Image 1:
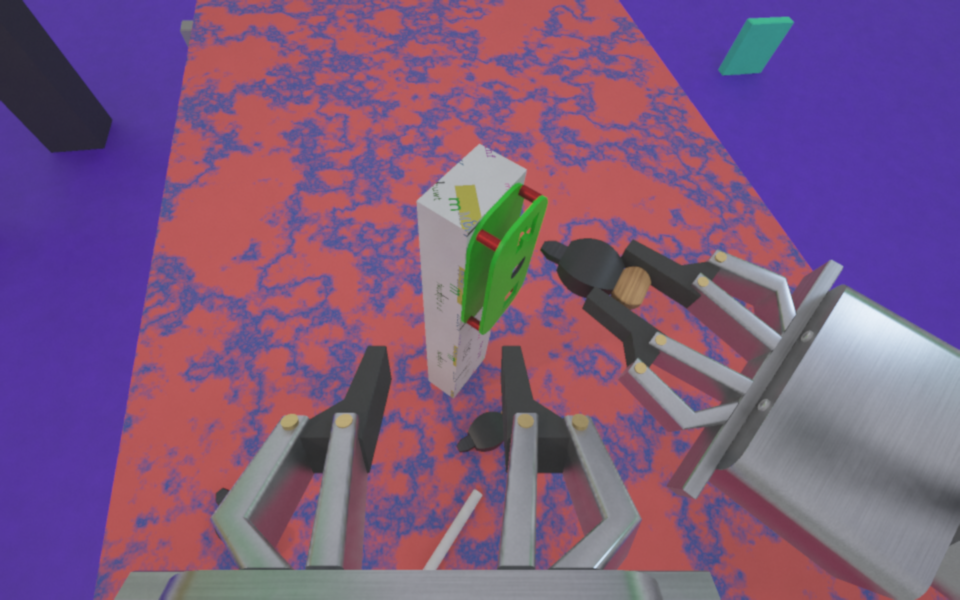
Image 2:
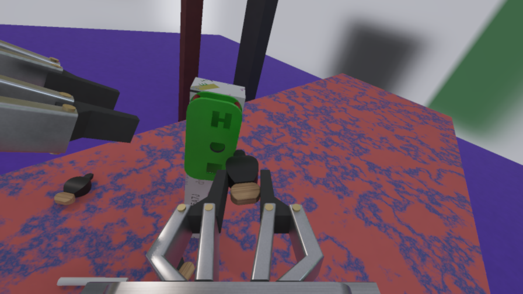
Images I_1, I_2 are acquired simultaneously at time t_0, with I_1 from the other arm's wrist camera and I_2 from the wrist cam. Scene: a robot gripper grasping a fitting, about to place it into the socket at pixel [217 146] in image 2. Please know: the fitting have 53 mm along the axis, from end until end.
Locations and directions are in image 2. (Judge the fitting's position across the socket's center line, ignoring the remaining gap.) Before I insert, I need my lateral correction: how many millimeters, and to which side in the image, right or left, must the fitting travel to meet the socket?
17.8 mm, left
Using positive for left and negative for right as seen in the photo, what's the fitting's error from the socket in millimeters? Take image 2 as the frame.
-17.8 mm
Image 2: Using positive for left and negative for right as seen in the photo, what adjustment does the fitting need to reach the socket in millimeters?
+17.8 mm
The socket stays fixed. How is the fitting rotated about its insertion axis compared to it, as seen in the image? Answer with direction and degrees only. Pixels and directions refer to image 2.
counterclockwise 11 degrees
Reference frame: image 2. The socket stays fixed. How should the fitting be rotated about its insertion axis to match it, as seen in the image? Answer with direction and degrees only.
clockwise 11 degrees
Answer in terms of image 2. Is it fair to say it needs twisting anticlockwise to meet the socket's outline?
No
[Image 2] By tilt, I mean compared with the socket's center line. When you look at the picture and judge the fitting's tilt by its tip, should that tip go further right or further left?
The tip should go further right.
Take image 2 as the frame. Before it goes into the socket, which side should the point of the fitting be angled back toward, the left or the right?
It should be angled back toward the right.
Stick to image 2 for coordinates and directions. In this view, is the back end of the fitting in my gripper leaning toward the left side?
No
